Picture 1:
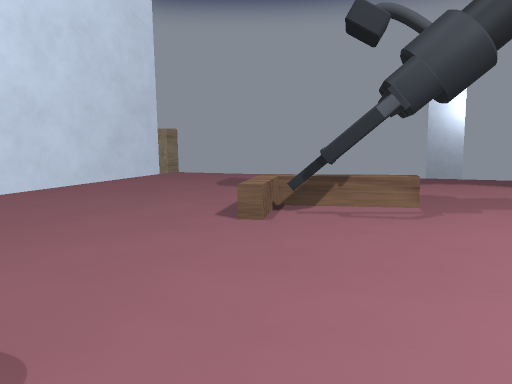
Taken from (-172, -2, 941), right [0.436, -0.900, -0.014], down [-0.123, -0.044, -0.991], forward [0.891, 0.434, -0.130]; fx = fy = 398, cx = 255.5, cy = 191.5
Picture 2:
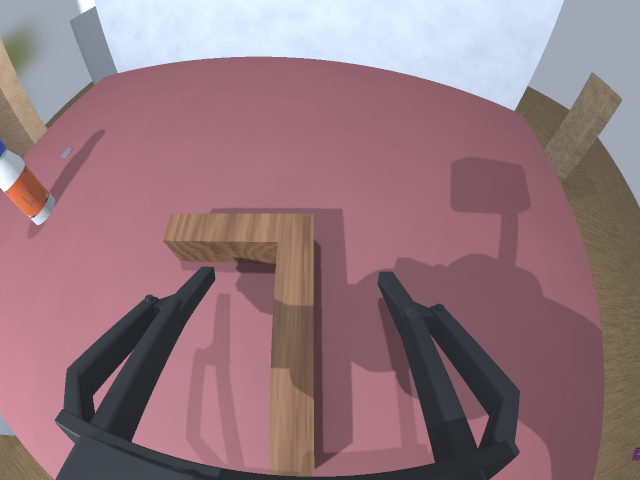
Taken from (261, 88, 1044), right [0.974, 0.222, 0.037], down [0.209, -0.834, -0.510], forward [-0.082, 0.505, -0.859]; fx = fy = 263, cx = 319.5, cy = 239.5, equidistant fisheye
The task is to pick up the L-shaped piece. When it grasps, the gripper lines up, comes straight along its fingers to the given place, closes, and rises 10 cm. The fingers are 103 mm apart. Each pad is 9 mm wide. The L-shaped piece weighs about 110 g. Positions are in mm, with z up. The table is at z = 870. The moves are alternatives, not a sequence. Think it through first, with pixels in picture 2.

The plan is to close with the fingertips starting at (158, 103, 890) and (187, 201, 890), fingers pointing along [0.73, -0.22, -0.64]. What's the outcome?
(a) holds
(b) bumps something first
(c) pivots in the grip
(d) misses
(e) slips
Open fingertips: (163, 307) and (251, 198)
Their height above the table: 20 mm
Way in: clear.
The fingers overlap it by 24 mm from their tips.
Width at the pads: 39 mm
Once gripped, the pads press on it head-on.
Weight: about 110 g
Center of mass: (266, 305)
The pads can hold that.
Answer: a

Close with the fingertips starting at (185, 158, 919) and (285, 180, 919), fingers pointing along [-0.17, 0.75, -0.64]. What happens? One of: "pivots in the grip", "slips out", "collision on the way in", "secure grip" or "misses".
Open fingertips: (214, 221) and (387, 225)
Their height above the table: 49 mm
Way in: clear.
Between the pads: nothing. They close 19 mm to the side of it.
Answer: misses
